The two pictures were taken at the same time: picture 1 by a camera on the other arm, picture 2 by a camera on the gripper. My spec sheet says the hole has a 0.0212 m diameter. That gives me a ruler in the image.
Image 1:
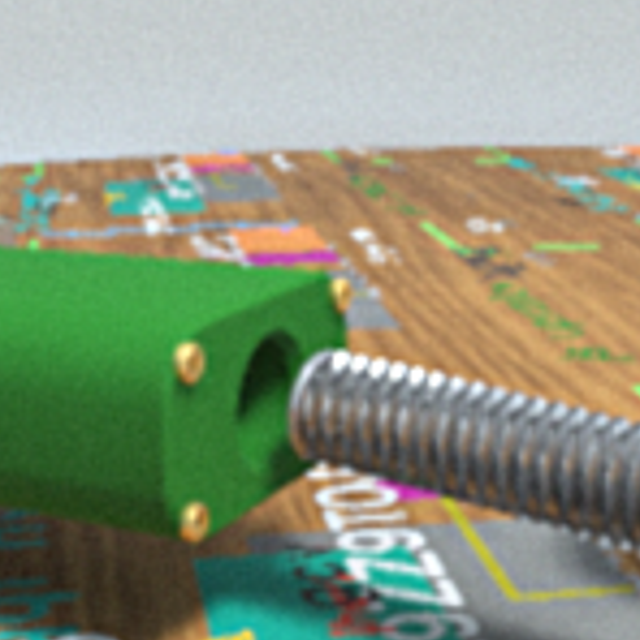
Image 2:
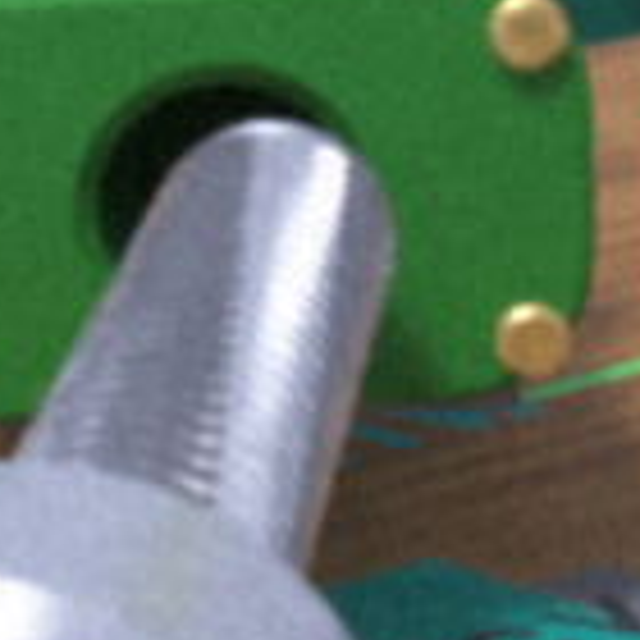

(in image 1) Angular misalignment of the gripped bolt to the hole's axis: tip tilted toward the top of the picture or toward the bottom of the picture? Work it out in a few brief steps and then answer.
Tip at [318, 404]
50 mm back along its center line: [579, 471]
If it were straight, that would be at [601, 444]
The difference has a component of 29.6 px toward the bottom of the picture
At about 6.35 px/mm, that's 29.6 / 6.35 = 4.7 mm
Its tail end leans asin(4.7 / 50) = 5° that way, so its tip points toward the top of the picture
Answer: Up

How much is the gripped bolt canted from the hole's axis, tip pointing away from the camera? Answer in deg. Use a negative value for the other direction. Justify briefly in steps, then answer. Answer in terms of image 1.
If it were straight, the gripped bolt would be seen about 64° from end-on
It's seen about 56° from end-on
Its tail end leans 64 - 56 = 8° nearer to the camera, so its tip points further from the camera
Answer: +8

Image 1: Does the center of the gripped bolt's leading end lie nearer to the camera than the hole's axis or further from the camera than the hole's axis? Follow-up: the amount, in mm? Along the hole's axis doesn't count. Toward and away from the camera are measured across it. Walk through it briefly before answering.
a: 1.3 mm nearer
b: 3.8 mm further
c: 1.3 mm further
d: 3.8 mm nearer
Image 1: tip at [318, 404], hole at [272, 402]
Image 2: tip at [274, 235], hole at [223, 211]
Let g be the gap along the axis, d the offset away from image 1's camera, and s the offset downward in image 1
s ≈ -0.5 mm
In image 1 it looks 7.9 mm out along the axis: 0.89 g + 0.46 d = 7.9
In image 2 it looks 3.6 mm across the axis (right is positive): 0.89 d - 0.45 s = 3.6
Solving: g = 6.9 mm, d = 3.8 mm
Answer: b
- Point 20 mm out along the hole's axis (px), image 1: [379, 416]
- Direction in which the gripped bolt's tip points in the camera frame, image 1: [-0.79, -0.26, 0.56]
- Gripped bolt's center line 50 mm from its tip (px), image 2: [191, 433]
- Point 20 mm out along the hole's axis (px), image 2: [234, 266]
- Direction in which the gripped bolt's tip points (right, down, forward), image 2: [0.28, -0.31, 0.91]
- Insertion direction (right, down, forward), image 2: [0.13, -0.26, 0.96]
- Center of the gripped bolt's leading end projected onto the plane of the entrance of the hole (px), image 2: [269, 216]
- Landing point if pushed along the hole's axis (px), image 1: [283, 400]
